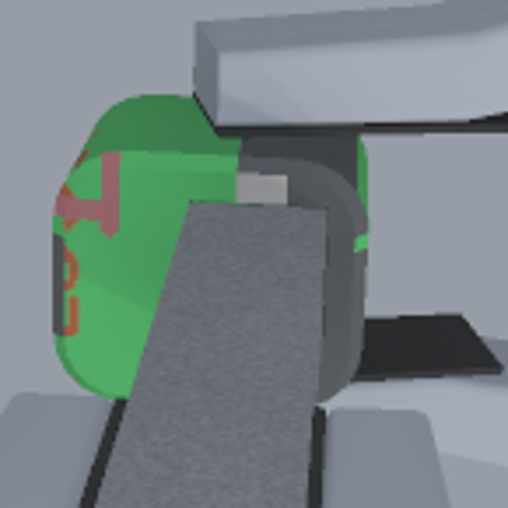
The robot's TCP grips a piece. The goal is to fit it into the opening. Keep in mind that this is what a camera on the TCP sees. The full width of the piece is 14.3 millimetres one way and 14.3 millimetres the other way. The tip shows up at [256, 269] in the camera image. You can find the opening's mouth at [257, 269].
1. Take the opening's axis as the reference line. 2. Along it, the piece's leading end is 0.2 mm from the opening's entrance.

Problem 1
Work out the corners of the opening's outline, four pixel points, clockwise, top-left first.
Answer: [189, 200], [329, 207], [323, 336], [186, 330]
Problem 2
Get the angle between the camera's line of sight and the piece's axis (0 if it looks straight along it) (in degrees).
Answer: 21
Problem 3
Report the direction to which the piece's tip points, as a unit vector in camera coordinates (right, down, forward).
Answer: [-0.01, -0.30, 0.95]
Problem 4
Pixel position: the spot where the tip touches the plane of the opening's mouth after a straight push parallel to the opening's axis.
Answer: [256, 269]
